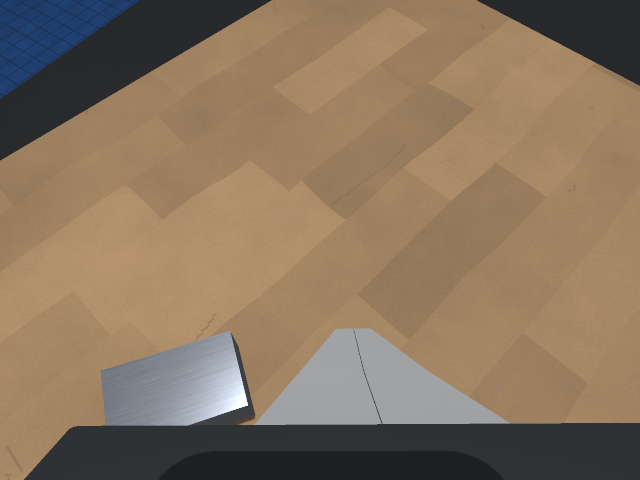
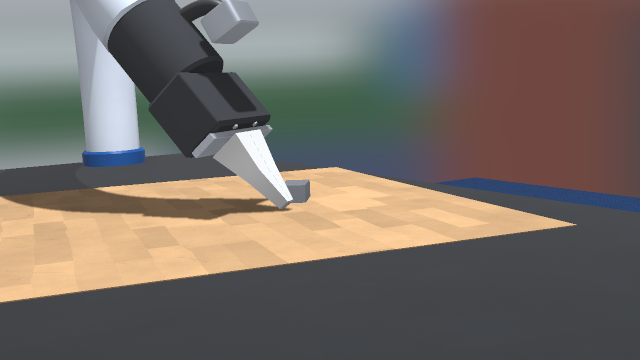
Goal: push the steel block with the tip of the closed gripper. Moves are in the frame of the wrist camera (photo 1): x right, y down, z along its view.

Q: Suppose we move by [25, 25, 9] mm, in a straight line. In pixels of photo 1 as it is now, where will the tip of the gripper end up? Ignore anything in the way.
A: [425, 411]

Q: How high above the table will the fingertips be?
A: -16 mm

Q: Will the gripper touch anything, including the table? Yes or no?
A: Yes
